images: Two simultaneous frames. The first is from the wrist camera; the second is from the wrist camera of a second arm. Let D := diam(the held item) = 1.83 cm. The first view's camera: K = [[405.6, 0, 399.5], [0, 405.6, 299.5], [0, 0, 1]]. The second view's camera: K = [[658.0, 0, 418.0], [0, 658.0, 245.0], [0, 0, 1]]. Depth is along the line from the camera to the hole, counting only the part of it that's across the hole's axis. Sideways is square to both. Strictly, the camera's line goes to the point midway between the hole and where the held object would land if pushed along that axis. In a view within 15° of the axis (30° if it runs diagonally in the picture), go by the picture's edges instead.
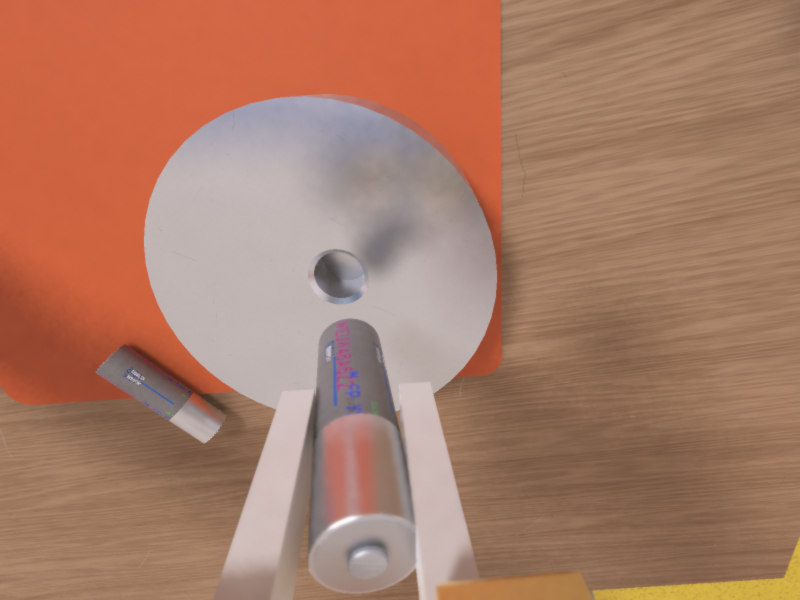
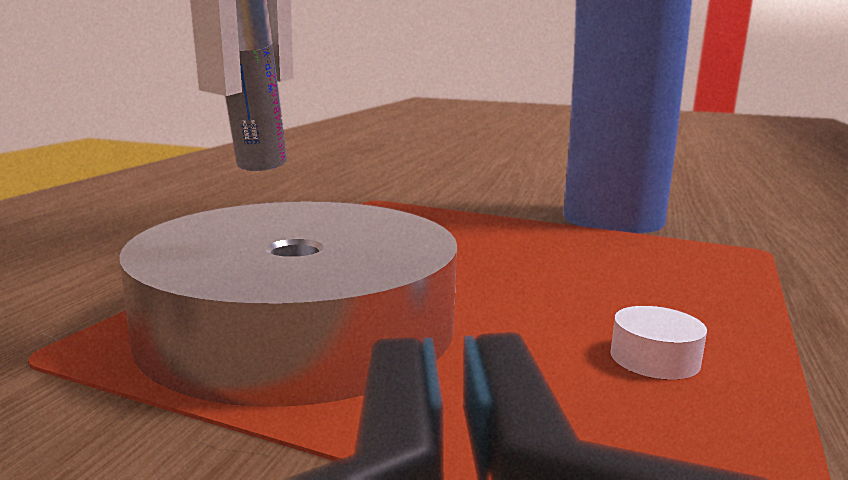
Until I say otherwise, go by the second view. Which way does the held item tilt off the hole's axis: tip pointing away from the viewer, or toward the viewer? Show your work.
If it were straight, the held item would be seen about 80° from end-on
It's seen about 69° from end-on
Its tail end leans 80 - 69 = 11° toward the viewer, so its tip points away from the viewer
Answer: Away

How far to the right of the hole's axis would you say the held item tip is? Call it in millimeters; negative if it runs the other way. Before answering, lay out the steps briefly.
Tip at (262, 161), hole at (294, 247)
Gap along the axis ≈ 34.4 mm
Pushed straight in, it lands at (266, 250)
Its miss has a component of 28.2 px to the left
Scale that way ≈ 2.64 px/mm
Offset = 28.2 / 2.64 = 10.7 mm
Answer: -10.7

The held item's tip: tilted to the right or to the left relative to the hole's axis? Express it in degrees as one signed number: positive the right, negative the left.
5

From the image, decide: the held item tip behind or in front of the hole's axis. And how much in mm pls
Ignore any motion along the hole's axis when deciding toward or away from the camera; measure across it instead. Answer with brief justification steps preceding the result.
The second view: tip at (262, 161), hole at (294, 247)
The first view: tip at (349, 345), hole at (338, 277)
Let g be the gap along the axis, d the offset away from the second view's camera, and s the offset to the right in the second view
s ≈ -10.7 mm
In the second view it looks 31.8 mm out along the axis: 0.95 g + 0.31 d + 0.01 s = 31.8
In the first view it looks 17.2 mm out along the axis: 0.46 g + 0.82 d - 0.35 s = 17.2
Solving: g = 34.6 mm, d = -3.0 mm
Answer: In front, 3.0 mm

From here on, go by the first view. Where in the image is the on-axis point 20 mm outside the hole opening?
(327, 303)

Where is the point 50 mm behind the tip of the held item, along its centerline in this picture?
(361, 479)

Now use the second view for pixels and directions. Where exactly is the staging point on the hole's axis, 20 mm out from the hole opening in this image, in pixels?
(292, 197)

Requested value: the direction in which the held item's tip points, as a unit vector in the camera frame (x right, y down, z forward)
[0.02, 0.87, 0.49]

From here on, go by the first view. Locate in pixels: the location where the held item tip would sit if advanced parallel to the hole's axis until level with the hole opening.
(363, 293)

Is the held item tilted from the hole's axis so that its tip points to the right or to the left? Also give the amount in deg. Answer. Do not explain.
Left, 9 degrees

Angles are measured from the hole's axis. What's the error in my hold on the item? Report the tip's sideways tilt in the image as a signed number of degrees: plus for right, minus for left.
-9°

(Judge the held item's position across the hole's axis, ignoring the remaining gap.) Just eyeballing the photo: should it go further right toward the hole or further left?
It should go further left.
